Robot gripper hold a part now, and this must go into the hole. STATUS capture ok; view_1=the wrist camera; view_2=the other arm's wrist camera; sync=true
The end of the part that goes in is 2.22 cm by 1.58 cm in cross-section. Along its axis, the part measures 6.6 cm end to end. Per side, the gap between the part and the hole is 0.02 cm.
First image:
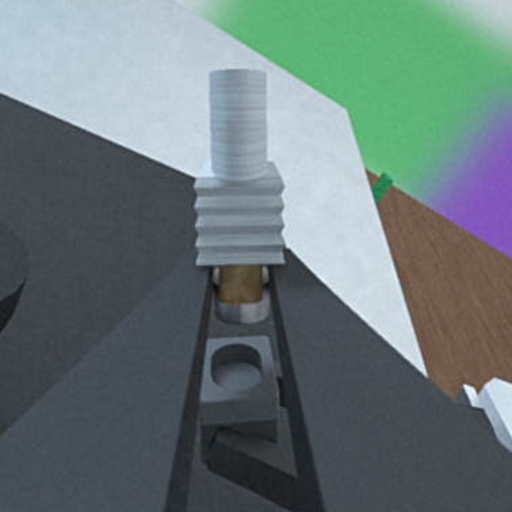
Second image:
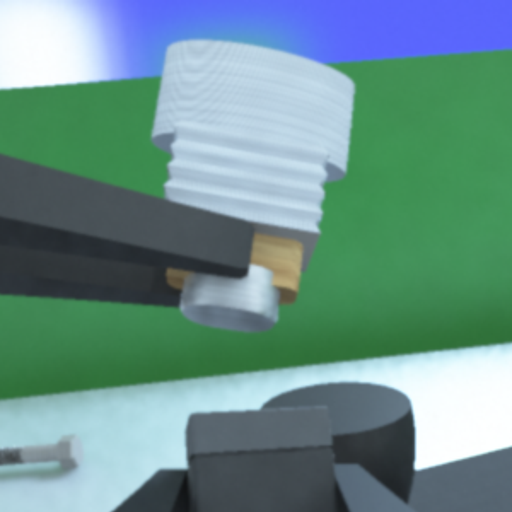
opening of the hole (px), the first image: [236, 365]
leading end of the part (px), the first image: [241, 309]
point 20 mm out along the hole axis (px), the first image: [236, 311]
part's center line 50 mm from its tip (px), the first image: [238, 136]
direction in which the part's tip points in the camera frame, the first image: [0.00, 0.98, 0.20]
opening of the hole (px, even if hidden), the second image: [253, 419]
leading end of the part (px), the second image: [228, 318]
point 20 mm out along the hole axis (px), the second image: [246, 334]
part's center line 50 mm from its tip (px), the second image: [254, 127]
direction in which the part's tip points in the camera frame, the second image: [-0.10, 0.97, -0.22]
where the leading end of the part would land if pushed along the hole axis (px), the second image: [235, 419]
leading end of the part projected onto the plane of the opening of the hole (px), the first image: [241, 374]

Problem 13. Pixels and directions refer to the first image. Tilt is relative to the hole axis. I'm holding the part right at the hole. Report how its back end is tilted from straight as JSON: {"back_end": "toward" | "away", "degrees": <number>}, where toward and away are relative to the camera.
{"back_end": "away", "degrees": 11}

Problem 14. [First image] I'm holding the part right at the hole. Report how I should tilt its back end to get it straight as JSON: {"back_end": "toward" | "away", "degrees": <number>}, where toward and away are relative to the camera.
{"back_end": "toward", "degrees": 11}

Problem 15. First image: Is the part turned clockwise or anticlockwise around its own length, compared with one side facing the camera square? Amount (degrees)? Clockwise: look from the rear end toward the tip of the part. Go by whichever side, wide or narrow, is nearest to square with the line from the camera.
0°

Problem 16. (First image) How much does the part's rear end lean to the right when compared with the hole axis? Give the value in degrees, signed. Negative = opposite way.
0

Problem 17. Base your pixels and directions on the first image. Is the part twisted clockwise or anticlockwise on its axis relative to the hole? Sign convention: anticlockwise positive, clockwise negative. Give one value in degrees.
-3

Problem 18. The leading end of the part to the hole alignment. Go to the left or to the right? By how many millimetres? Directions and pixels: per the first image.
left, 2 mm

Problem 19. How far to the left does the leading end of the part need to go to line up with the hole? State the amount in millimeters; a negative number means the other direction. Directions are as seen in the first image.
2

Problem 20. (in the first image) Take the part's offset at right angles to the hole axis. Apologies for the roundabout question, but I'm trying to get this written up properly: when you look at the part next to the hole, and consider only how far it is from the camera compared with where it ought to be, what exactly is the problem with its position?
It's too close to the camera

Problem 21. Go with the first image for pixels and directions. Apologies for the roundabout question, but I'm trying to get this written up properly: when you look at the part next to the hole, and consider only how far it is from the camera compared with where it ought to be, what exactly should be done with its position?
Move it farther from the camera

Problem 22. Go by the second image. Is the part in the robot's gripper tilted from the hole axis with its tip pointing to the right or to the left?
left

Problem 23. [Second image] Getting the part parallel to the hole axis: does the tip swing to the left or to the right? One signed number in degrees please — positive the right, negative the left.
11

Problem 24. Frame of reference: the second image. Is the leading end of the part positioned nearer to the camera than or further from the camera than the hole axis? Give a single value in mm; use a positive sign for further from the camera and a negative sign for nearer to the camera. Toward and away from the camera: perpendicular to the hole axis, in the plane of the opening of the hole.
-2

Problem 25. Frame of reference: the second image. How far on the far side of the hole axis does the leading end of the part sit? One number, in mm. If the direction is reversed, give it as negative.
-2

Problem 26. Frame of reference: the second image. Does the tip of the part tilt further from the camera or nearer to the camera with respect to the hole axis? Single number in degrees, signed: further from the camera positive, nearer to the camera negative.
-1
